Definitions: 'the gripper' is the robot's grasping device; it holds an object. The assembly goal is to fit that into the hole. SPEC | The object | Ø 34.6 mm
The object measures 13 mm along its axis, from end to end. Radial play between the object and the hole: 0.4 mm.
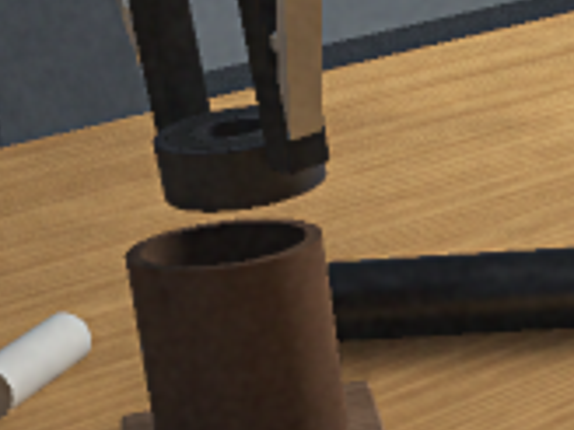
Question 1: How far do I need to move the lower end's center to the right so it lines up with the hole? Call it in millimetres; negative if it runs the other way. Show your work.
Lower end at [246, 185], hole at [224, 243]
Gap along the axis ≈ 12.4 mm
Pushed straight in, it lands at [254, 241]
Its miss has a component of 30.1 px to the right
Scale that way ≈ 4.72 px/mm
Offset = 30.1 / 4.72 = 6.4 mm
=> -6.4
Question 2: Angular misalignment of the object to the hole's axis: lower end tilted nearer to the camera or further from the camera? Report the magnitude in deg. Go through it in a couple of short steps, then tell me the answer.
If it were straight, the object would be seen about 77° from end-on
It's seen about 73° from end-on
Its top leans 77 - 73 = 4° nearer to the camera, so its lower end points further from the camera
=> Further, 4°
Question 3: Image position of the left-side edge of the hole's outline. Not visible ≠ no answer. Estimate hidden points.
[140, 253]
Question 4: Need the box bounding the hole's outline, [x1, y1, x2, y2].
[141, 221, 306, 266]
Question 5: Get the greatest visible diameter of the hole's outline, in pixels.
167 px
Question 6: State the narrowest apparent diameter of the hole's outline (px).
40 px
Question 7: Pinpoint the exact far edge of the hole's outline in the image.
[221, 224]
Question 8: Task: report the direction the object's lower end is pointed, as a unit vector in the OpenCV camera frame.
[0.09, 0.90, 0.42]
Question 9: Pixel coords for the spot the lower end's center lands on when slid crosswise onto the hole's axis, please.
[215, 187]
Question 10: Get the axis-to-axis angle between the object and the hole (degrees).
5°
